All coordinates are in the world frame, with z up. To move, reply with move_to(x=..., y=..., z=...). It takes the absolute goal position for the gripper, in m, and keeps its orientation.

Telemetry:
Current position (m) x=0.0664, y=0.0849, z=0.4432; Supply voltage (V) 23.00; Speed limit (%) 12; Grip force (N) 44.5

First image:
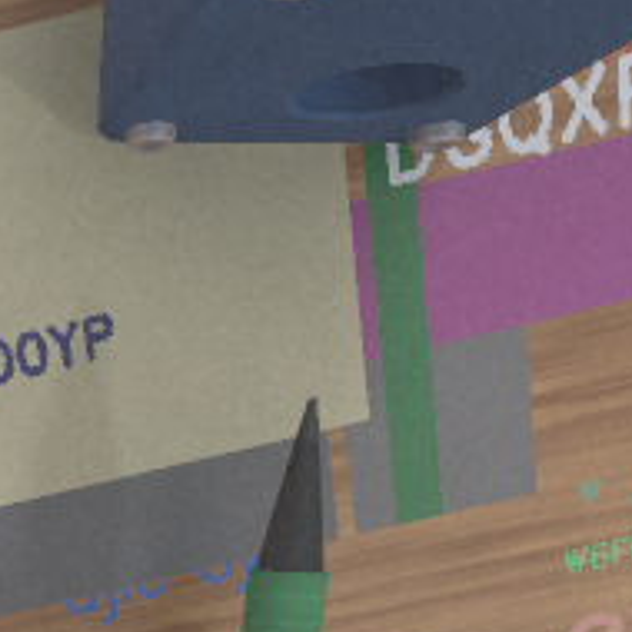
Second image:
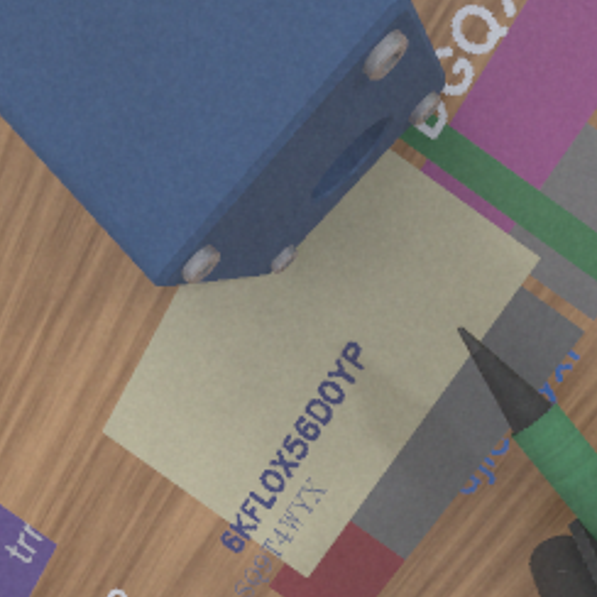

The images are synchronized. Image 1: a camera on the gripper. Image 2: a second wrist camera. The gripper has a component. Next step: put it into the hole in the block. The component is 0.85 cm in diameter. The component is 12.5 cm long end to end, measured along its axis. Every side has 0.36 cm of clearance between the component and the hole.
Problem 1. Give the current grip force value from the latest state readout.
44.5 N
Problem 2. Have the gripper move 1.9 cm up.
move_to(x=0.0664, y=0.0849, z=0.4622)
